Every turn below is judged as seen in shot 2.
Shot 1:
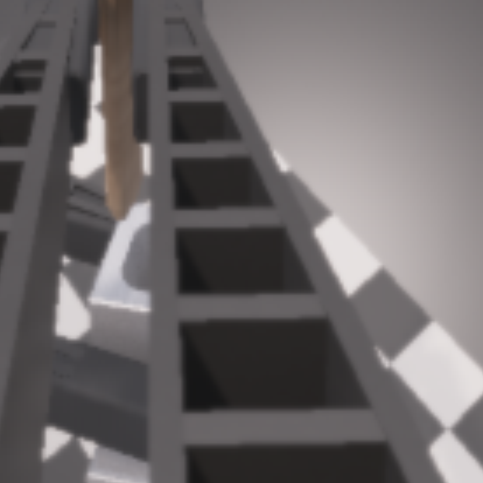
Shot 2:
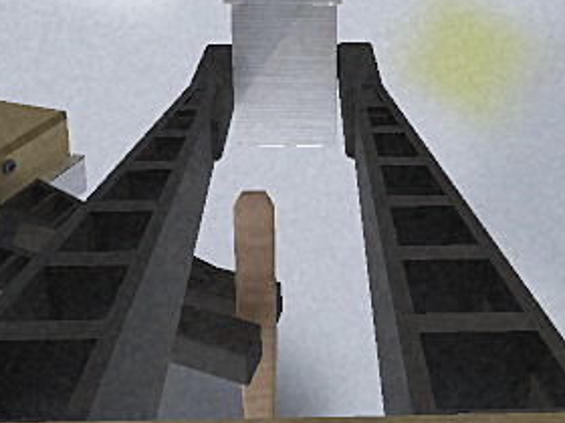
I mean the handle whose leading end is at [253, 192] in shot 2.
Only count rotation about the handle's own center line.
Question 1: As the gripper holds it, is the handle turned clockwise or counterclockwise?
counterclockwise

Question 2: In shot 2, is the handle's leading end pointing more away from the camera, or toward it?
toward
